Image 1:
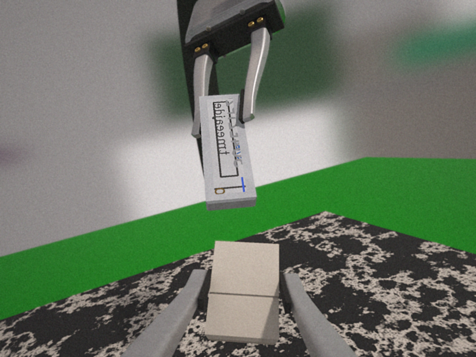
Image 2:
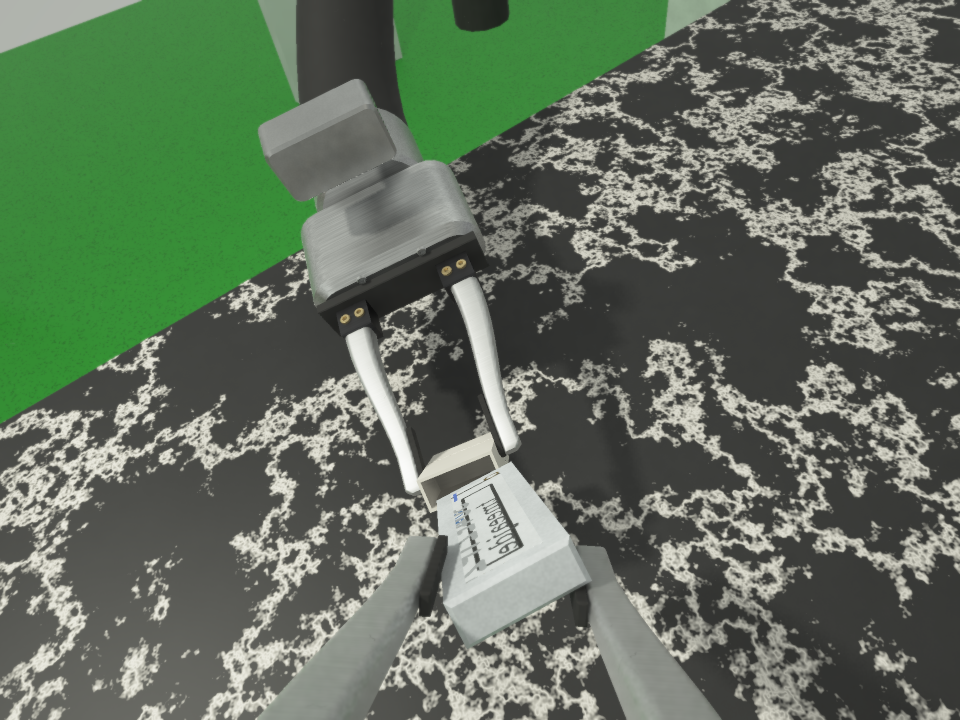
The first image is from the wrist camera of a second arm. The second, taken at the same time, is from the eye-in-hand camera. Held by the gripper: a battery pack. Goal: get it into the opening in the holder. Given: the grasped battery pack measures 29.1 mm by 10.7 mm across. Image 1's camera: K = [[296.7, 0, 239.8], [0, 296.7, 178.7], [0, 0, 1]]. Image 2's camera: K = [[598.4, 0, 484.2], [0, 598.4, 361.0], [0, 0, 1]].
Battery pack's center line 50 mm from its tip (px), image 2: (497, 537)
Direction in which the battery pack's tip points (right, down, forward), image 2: [-0.10, -0.01, 1.00]
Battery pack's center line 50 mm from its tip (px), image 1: (223, 139)
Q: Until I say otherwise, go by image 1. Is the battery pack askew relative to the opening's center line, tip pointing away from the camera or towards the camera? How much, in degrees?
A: Towards, 1.0°
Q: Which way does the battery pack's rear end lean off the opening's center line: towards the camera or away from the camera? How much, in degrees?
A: Away, 1.0°
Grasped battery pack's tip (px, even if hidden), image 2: (480, 493)
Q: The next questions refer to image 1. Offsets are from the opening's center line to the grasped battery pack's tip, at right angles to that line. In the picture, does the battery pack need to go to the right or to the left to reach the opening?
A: It needs to go to the right.
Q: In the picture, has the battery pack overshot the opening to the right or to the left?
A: It has overshot to the left.
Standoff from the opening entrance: 24.9 mm
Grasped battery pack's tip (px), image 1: (231, 205)
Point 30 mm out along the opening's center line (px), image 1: (249, 197)
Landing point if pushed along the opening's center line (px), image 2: (485, 474)
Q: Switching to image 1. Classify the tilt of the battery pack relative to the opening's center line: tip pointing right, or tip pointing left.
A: Right
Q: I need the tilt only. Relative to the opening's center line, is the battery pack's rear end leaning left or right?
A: Left
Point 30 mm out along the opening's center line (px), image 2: (450, 506)
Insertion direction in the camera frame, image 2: [0.08, -0.08, 0.99]
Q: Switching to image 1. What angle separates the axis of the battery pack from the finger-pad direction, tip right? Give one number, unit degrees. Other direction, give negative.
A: 8.3
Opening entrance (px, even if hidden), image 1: (247, 247)
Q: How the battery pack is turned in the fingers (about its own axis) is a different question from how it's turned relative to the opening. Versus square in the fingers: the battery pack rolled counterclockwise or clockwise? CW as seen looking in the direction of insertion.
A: Counterclockwise
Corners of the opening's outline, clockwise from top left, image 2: (420, 482), (489, 454), (500, 481), (431, 508)
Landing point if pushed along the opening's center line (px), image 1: (227, 246)
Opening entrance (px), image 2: (460, 481)
